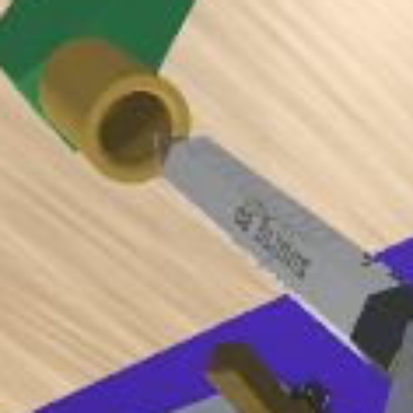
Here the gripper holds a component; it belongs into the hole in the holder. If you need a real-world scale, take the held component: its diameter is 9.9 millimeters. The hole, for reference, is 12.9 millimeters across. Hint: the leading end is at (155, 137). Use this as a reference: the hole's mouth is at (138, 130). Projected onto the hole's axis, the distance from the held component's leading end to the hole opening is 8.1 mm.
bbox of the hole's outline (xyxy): [101, 92, 174, 167]
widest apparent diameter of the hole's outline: 79 px
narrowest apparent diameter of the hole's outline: 68 px
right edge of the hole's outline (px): (174, 120)
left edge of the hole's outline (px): (102, 140)
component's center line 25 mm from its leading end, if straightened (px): (221, 191)
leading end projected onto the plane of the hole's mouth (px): (137, 123)
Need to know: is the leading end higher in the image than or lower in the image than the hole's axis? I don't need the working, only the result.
higher
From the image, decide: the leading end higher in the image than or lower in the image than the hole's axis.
higher
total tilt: 0°
